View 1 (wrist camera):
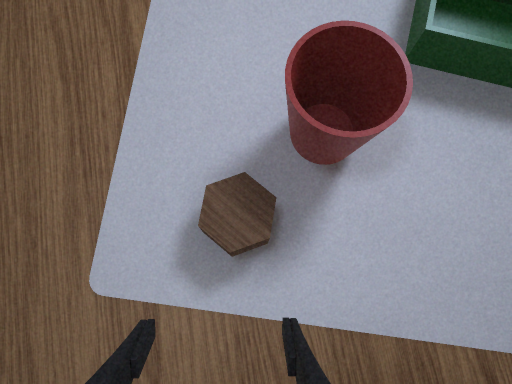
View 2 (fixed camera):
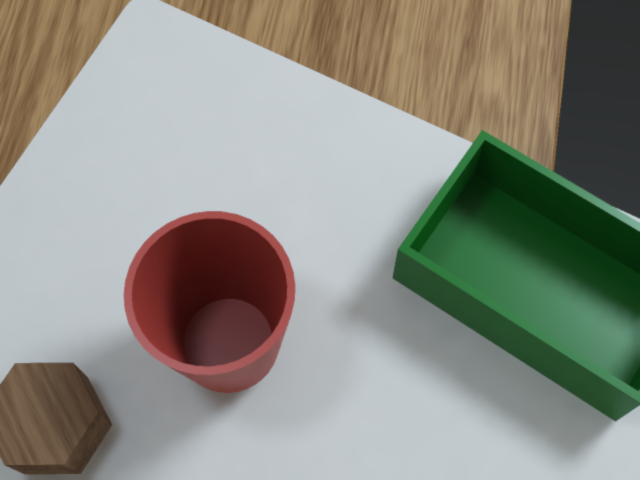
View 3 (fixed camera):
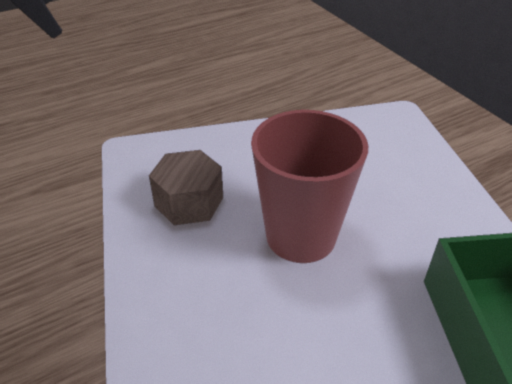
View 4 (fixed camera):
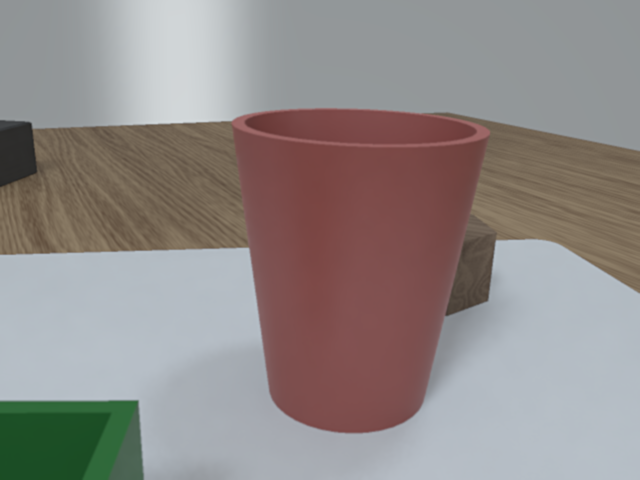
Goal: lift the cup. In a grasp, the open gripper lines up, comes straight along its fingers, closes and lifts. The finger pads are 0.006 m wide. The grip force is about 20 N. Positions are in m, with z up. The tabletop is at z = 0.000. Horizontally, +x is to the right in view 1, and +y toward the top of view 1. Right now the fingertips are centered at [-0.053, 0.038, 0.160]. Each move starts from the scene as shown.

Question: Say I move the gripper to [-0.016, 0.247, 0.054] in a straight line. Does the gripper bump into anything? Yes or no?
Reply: Yes

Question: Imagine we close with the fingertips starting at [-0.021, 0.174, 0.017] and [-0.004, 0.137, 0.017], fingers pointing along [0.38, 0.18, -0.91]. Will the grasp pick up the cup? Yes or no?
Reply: No
